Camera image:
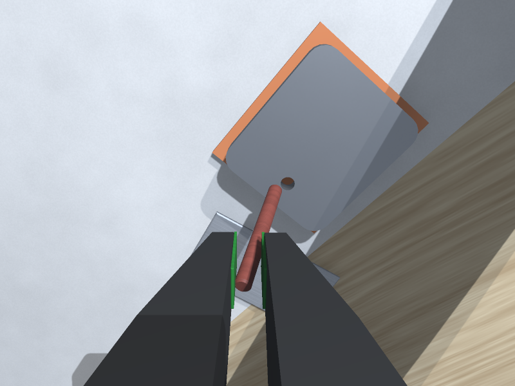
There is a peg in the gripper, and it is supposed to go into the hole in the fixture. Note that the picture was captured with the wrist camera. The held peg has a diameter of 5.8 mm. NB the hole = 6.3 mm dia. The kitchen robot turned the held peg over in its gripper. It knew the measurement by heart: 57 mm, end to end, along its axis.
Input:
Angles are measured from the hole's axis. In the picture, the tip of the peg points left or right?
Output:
right
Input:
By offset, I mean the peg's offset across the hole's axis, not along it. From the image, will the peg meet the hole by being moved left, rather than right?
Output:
No
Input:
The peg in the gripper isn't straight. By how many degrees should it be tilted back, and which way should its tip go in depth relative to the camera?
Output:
10.8°, tip away from the camera
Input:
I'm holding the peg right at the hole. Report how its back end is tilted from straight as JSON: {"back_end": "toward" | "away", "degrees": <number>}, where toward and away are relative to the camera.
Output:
{"back_end": "away", "degrees": 10.8}
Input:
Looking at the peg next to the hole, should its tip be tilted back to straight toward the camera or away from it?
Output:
Its tip should be tilted back away from the camera.
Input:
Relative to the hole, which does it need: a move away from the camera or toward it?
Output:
away
